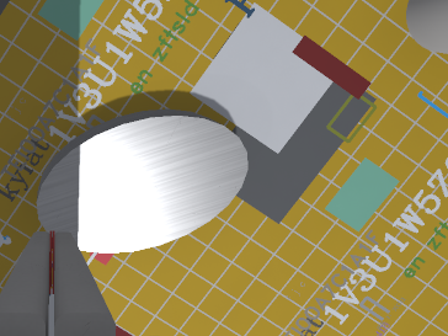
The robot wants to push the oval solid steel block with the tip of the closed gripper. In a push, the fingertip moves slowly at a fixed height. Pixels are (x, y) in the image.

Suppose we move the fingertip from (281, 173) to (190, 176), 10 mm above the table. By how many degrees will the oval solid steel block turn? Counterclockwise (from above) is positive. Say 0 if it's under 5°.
0
